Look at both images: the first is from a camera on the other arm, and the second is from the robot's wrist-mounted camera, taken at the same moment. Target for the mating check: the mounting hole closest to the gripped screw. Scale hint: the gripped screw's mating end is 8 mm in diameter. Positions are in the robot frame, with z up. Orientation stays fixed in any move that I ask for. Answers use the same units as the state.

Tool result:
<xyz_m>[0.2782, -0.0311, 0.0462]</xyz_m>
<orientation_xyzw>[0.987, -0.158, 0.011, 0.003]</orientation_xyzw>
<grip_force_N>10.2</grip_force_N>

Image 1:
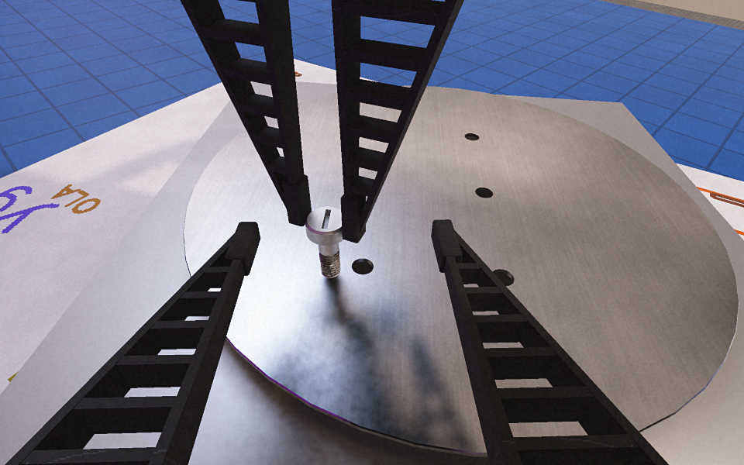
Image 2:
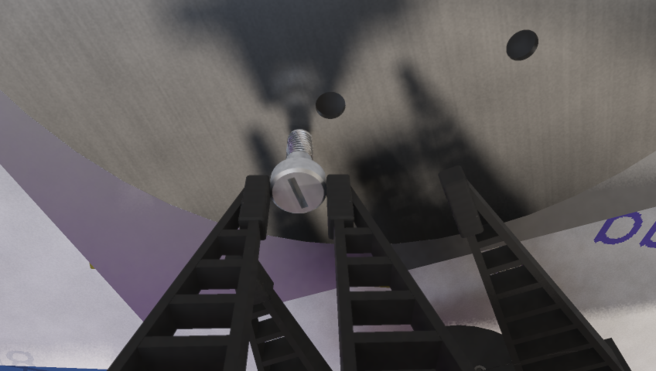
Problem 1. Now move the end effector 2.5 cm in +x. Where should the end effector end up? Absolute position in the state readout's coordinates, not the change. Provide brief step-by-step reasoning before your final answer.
Now at [0.2782, -0.0311, 0.0462]
Move by [0.0250, 0.0000, 0.0000]
x: 0.2782 + 0.0250 = 0.3032
y: -0.0311 + 0.0000 = -0.0311
z: 0.0462 + 0.0000 = 0.0462
Answer: [0.3032, -0.0311, 0.0462]
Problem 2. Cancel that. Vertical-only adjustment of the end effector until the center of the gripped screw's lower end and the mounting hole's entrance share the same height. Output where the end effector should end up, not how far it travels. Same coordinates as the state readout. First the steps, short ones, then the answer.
Now at [0.2782, -0.0311, 0.0462]
Move by [0.0000, 0.0000, -0.0030]
x: 0.2782 + 0.0000 = 0.2782
y: -0.0311 + 0.0000 = -0.0311
z: 0.0462 - 0.0030 = 0.0432
Answer: [0.2782, -0.0311, 0.0432]
